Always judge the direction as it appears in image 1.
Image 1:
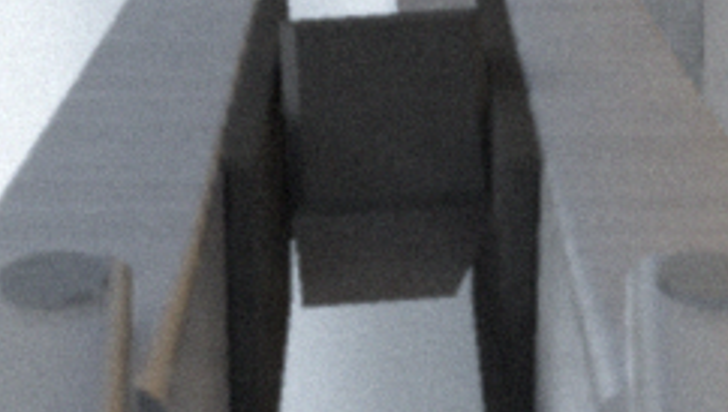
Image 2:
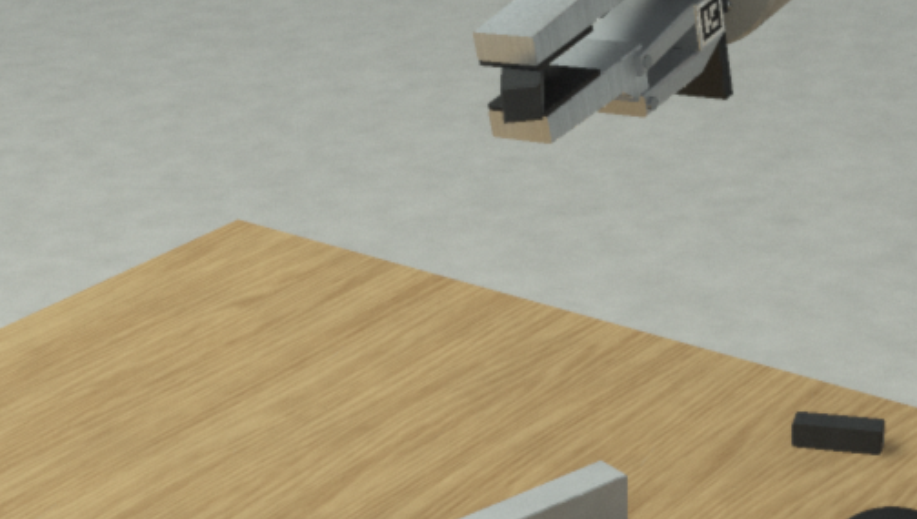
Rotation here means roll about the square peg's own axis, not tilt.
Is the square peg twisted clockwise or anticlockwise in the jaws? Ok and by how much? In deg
4 degrees anticlockwise

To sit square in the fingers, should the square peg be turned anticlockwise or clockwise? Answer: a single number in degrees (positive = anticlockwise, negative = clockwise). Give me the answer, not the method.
-4
